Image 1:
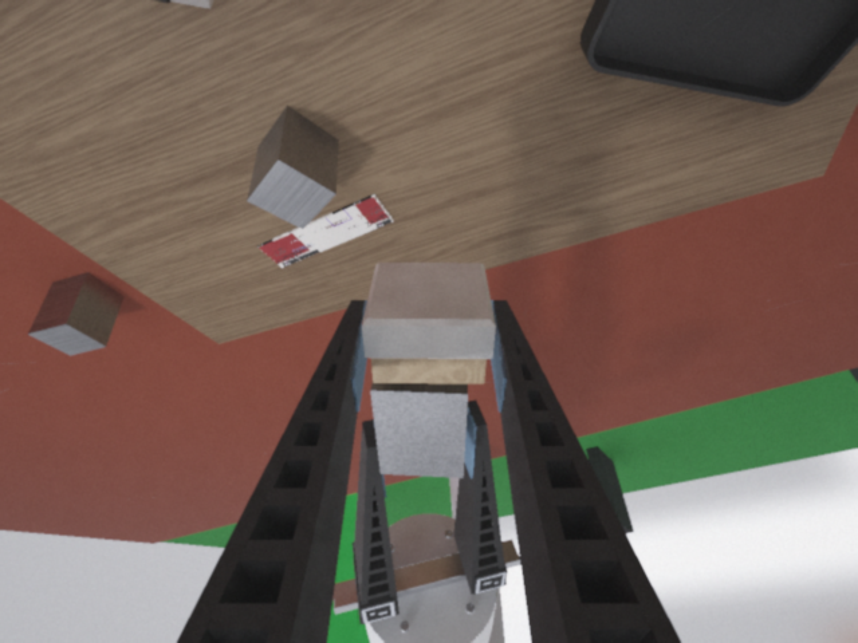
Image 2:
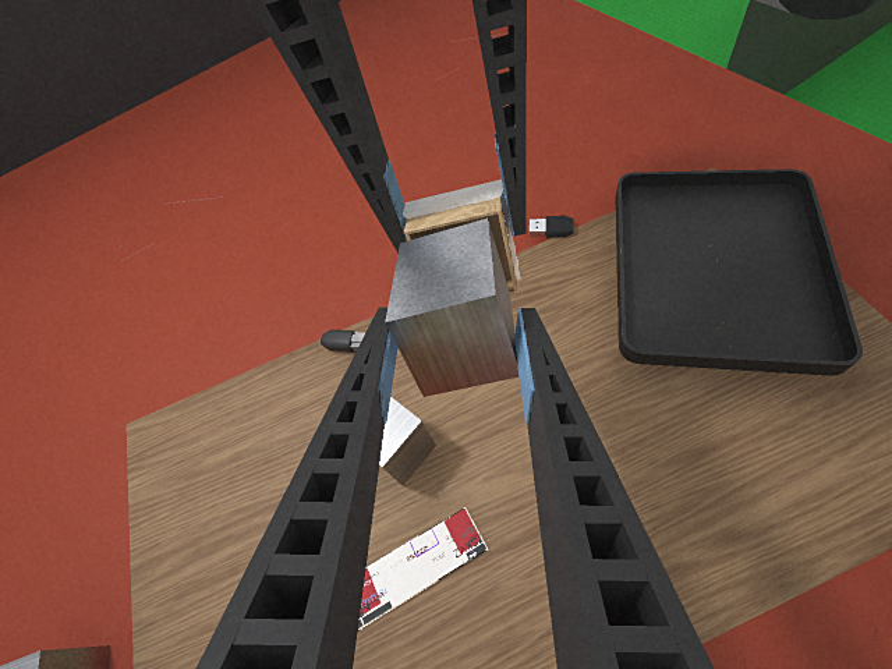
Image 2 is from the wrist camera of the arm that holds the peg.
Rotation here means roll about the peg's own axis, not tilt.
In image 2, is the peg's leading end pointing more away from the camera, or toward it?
Away
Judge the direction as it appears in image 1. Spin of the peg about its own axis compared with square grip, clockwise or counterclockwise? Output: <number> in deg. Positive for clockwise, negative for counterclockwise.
17
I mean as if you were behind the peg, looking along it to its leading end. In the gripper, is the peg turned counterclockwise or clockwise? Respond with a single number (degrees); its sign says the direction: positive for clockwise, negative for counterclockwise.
-17
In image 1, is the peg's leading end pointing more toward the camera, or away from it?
Toward
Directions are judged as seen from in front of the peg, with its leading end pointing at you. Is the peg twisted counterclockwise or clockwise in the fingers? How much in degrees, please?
Clockwise, 17°
